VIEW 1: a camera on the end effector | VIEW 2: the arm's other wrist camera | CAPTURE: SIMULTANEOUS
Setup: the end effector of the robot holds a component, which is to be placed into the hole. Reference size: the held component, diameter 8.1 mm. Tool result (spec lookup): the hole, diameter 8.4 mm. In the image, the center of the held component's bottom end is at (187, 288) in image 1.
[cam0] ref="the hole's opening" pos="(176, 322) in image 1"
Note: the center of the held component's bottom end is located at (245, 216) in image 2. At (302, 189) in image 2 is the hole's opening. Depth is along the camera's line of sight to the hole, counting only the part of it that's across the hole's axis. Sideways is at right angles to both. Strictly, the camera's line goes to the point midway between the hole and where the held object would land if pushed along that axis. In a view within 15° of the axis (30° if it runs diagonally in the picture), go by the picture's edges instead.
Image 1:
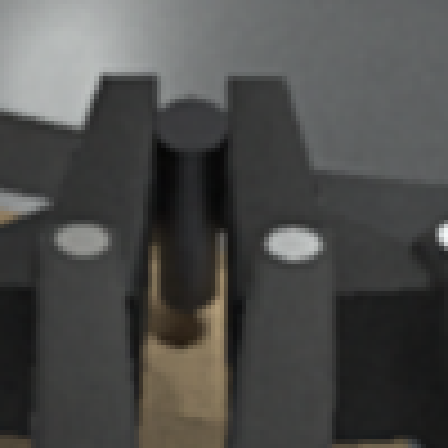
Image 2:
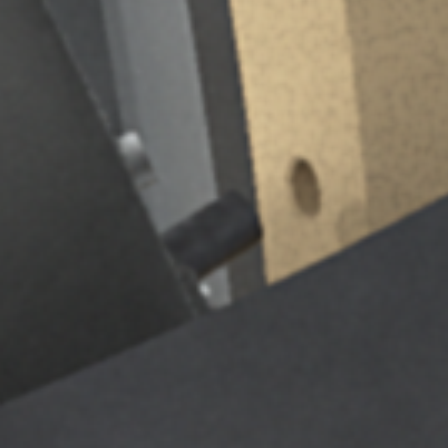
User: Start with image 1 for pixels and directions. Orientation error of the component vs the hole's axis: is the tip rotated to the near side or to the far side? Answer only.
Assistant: far side

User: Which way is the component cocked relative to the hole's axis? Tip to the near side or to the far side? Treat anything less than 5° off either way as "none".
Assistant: far side

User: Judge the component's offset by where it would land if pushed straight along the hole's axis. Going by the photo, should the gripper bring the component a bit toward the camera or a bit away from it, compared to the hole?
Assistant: A bit away from the camera, 1.3 mm.

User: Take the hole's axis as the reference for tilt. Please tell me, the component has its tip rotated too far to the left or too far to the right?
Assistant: Too far to the right.

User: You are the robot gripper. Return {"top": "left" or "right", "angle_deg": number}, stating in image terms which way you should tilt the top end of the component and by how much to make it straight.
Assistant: {"top": "right", "angle_deg": 15}
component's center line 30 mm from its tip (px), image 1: (191, 151)
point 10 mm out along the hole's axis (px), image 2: (238, 204)
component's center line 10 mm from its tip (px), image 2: (185, 254)
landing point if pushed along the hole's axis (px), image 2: (306, 201)
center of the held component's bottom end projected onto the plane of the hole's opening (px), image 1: (164, 324)
